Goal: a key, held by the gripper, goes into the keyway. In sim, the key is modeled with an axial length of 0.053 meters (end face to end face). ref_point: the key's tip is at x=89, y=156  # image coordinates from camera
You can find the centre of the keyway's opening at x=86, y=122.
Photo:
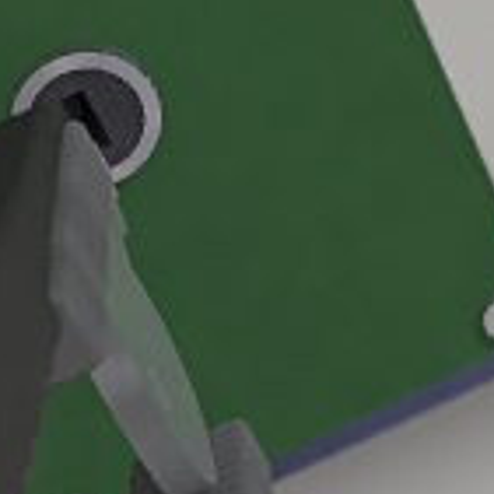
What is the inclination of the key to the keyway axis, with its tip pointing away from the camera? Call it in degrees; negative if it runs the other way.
0
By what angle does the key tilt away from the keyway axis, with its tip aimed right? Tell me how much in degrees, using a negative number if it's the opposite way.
0
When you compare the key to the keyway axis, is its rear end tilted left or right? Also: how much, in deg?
0 deg
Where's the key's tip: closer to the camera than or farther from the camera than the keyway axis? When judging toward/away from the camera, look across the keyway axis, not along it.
Closer
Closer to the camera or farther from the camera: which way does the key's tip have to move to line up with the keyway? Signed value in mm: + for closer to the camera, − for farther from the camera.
-1.1
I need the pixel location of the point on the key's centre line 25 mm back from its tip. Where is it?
x=113, y=268
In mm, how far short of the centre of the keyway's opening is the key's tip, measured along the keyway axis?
11.0 mm
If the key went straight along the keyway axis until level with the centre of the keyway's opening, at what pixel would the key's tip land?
x=80, y=114
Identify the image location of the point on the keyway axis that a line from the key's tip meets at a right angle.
x=95, y=164
